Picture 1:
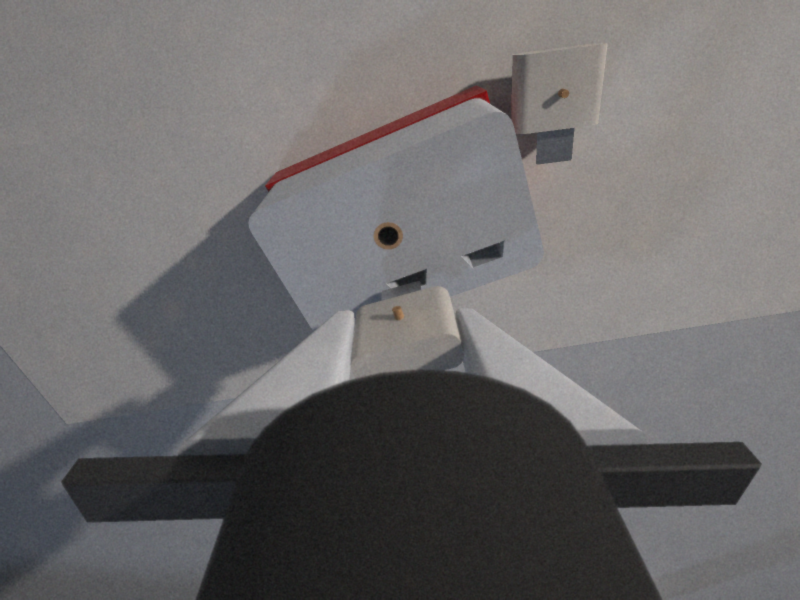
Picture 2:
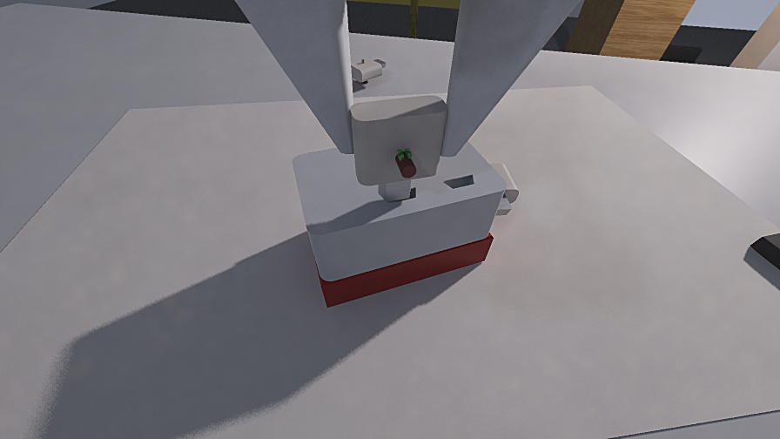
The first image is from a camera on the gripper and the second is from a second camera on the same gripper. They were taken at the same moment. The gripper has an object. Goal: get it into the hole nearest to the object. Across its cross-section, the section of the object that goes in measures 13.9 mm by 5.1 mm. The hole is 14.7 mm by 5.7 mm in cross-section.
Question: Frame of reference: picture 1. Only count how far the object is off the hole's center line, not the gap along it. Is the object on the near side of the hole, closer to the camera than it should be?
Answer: No
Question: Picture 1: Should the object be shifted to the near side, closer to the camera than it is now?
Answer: Yes
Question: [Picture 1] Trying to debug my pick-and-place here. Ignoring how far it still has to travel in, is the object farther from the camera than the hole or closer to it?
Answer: Farther
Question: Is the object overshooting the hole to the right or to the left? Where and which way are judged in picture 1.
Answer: left
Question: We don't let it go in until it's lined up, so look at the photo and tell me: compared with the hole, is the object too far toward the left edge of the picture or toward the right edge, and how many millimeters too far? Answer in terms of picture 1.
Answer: Toward the left edge, 2.5 mm
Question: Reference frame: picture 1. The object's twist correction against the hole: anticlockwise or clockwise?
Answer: The twist correction is anticlockwise.
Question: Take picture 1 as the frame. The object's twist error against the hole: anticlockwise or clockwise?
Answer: The twist error is clockwise.
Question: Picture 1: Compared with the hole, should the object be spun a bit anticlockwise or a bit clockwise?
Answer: anticlockwise
